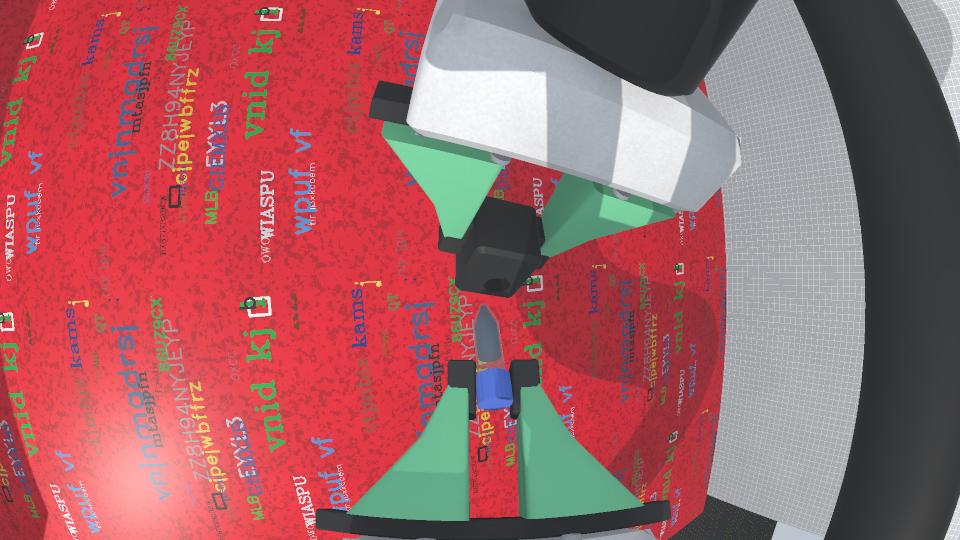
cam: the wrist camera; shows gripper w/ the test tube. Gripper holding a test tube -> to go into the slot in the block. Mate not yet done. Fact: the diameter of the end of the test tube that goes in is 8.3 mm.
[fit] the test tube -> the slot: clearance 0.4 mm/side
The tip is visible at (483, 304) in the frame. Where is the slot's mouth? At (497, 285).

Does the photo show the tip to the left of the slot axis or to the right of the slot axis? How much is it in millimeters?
Left, 4.8 mm
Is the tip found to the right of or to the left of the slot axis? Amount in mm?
Left, 4.8 mm
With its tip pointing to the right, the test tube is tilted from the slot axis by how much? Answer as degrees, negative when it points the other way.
-5.2
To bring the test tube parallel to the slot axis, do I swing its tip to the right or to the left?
Right
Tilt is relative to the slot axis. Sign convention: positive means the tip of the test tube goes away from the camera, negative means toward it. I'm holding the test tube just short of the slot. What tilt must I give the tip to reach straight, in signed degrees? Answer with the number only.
-8.3
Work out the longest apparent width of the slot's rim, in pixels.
27 px
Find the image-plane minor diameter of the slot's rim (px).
14 px
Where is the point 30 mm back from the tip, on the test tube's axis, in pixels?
(493, 388)
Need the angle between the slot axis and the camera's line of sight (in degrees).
59.7°
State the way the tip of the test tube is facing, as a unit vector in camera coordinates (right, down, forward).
[-0.10, -0.75, 0.65]
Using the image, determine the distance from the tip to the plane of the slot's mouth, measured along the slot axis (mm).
7.3 mm
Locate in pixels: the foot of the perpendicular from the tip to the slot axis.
(497, 304)
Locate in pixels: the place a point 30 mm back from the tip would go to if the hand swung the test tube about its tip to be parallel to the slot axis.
(484, 394)
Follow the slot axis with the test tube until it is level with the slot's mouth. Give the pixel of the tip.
(482, 285)
